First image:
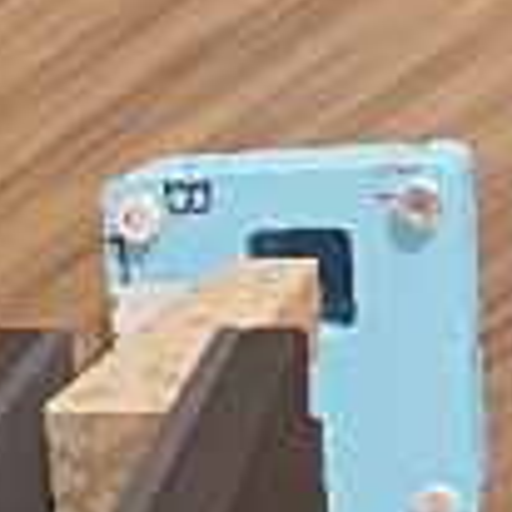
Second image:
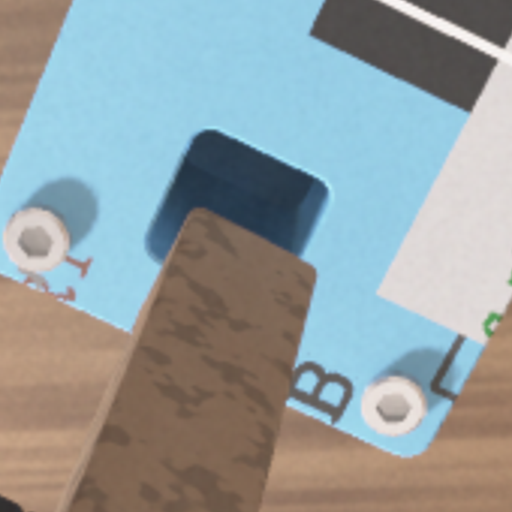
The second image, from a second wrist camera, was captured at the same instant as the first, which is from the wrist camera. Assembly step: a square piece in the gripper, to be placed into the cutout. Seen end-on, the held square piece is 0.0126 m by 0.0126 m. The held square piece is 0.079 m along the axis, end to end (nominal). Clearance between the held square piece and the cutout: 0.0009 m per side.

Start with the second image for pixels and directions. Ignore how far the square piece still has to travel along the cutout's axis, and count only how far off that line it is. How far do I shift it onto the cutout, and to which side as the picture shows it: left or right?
1 mm to the left
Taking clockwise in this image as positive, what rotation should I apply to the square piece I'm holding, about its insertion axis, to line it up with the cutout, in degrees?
-2°
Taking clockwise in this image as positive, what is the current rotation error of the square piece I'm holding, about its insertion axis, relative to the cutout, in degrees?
+2°
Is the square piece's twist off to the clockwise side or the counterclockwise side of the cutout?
clockwise
